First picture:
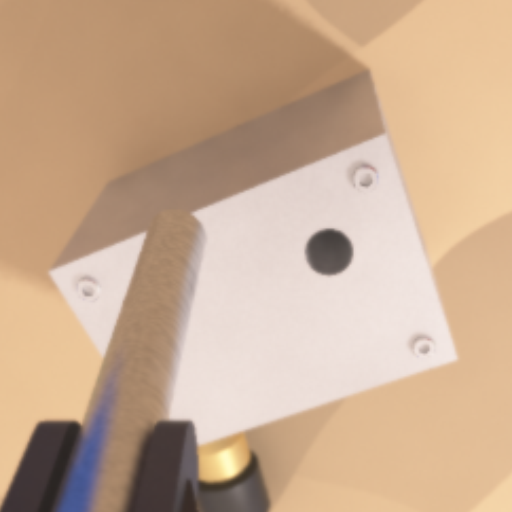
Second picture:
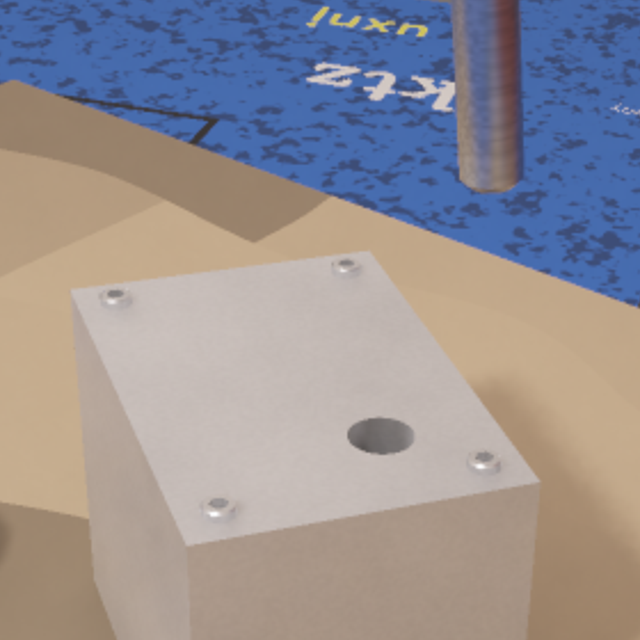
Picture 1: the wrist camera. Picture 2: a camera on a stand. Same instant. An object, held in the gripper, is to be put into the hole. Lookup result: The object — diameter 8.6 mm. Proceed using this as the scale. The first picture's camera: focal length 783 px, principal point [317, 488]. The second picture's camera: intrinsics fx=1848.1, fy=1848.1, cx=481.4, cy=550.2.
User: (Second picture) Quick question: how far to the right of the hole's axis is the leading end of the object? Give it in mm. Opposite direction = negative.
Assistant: 13.0

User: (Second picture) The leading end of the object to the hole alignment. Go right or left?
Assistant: Left

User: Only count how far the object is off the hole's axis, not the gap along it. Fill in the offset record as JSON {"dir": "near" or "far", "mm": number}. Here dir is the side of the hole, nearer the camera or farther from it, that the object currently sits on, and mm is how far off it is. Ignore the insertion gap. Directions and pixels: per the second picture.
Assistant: {"dir": "far", "mm": 22.7}
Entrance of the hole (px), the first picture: [329, 252]
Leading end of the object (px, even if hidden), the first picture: [178, 233]
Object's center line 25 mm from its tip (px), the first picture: [152, 326]
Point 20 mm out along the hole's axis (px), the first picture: [330, 300]
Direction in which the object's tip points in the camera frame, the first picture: [0.00, -0.70, 0.72]
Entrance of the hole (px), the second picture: [381, 435]
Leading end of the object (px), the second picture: [492, 183]
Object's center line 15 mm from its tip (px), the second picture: [488, 74]
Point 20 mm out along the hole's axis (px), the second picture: [385, 299]
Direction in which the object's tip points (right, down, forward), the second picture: [0.04, 0.81, 0.59]
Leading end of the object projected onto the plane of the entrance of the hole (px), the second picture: [481, 353]
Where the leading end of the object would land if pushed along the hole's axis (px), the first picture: [199, 178]

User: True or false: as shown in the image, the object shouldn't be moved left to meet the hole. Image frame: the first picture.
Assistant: True

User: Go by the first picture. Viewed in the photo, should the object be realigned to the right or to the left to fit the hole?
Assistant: Right
